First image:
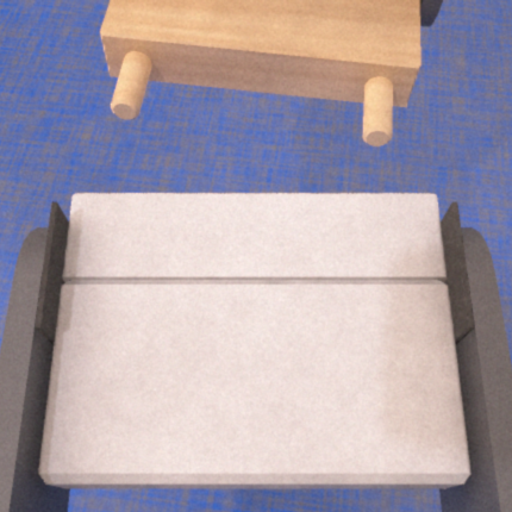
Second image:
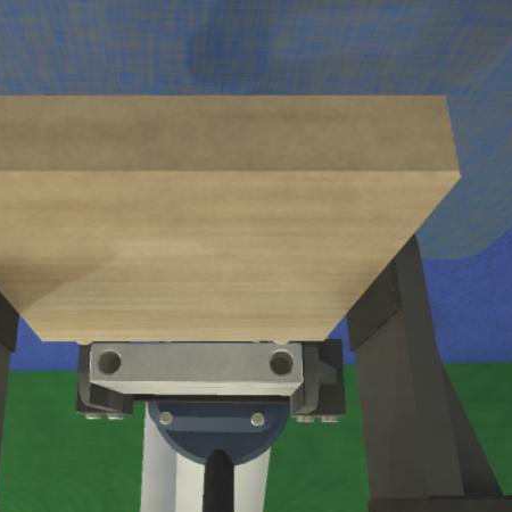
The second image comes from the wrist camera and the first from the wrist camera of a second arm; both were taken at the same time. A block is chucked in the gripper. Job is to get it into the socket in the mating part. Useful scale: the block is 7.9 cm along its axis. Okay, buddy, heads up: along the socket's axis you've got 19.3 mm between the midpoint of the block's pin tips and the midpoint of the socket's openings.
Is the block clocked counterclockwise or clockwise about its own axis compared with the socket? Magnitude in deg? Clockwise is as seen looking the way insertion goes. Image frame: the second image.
counterclockwise, 1°
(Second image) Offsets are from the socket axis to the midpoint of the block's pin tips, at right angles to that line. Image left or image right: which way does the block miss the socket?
Image left
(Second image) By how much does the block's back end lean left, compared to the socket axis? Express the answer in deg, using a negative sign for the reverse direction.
-6
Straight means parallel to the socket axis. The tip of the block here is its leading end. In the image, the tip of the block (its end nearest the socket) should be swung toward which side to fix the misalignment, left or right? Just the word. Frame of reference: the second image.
right
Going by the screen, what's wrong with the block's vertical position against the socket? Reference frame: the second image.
It's high
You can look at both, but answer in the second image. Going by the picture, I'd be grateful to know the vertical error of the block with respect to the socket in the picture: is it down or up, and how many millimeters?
Up, 4.1 mm
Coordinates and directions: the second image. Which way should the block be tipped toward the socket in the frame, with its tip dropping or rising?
rising
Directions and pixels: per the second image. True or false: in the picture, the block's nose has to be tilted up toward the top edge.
True
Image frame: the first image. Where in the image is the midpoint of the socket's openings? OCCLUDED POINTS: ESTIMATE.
(254, 209)
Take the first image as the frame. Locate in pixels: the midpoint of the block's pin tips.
(250, 125)
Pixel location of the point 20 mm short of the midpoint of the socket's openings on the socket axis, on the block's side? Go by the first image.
(254, 106)
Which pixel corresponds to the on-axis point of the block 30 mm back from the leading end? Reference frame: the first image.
(267, 12)
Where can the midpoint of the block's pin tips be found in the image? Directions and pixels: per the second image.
(183, 334)
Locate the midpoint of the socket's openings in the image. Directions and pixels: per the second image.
(194, 362)
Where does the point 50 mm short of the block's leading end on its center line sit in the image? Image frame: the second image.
(182, 245)
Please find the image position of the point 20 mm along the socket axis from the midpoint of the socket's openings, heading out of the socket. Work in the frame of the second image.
(185, 351)
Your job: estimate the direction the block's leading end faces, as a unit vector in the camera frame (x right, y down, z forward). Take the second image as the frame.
[-0.01, 0.36, 0.93]
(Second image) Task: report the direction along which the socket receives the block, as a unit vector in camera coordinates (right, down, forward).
[0.11, 0.25, 0.96]
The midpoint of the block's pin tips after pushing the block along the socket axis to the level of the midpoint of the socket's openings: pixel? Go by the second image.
(191, 346)
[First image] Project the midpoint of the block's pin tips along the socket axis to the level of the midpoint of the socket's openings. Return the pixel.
(249, 221)
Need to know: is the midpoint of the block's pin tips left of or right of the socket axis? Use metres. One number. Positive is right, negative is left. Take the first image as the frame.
-0.0008
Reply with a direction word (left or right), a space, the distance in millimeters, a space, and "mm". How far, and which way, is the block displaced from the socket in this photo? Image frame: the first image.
left 0.8 mm
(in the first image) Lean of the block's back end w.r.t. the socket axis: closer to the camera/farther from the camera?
farther
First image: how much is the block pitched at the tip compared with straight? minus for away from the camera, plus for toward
+6°
